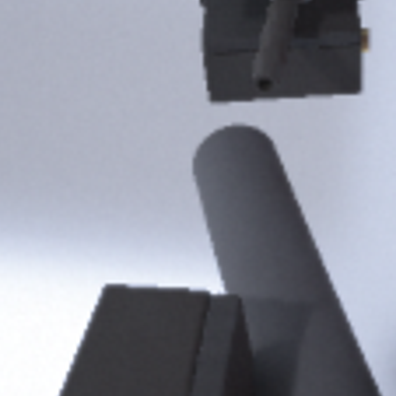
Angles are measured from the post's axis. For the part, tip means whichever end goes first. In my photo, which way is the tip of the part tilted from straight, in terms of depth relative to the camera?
Away from the camera
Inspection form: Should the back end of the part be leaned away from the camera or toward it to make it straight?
The back end should be leaned 15° away from the camera.
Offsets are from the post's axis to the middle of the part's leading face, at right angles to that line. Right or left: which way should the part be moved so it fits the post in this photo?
right
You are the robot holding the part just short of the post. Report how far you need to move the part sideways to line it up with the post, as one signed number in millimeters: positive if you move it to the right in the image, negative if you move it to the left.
+1 mm
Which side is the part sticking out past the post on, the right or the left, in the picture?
left
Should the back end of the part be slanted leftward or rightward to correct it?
It should be slanted leftward.
